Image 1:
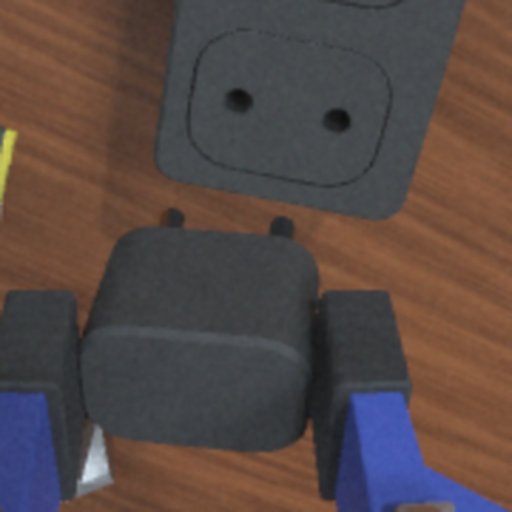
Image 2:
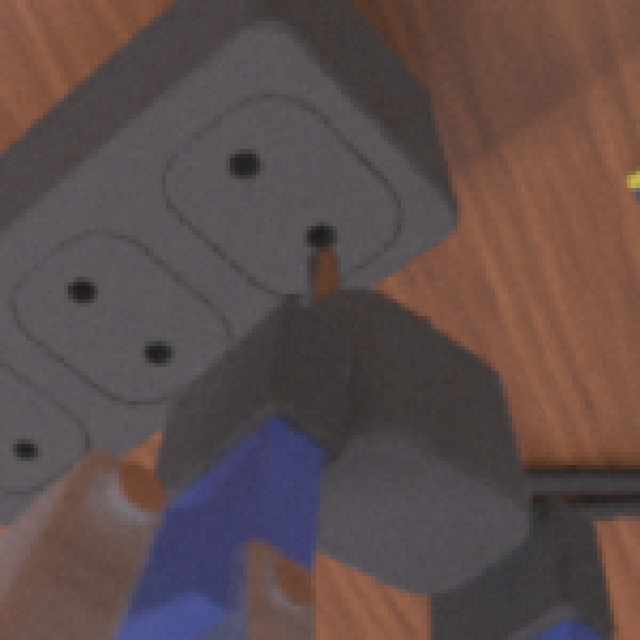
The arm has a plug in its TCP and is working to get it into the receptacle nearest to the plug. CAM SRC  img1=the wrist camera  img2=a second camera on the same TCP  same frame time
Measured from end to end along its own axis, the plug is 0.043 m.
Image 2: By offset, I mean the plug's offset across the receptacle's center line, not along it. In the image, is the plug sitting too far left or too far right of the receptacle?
Right
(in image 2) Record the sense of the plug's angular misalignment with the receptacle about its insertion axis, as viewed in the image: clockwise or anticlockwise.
anticlockwise
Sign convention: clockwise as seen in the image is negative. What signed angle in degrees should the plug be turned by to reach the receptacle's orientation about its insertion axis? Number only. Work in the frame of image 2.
-9
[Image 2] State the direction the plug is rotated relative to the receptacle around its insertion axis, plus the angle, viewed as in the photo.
counterclockwise, 9°
